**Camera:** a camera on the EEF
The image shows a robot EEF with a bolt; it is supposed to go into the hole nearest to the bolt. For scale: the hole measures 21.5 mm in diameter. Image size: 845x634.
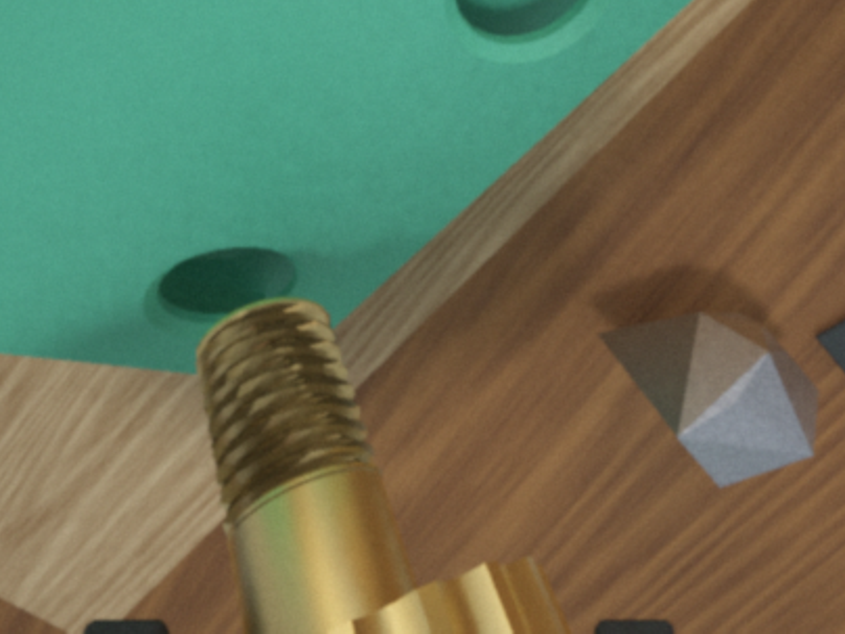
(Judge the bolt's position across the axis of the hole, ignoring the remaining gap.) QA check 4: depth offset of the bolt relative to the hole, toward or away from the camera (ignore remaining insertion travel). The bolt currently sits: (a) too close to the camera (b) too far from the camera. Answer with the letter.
a
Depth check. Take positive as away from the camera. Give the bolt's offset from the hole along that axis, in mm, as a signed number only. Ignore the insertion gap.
-4.6
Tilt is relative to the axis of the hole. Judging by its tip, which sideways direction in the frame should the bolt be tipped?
Right
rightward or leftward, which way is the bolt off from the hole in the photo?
rightward
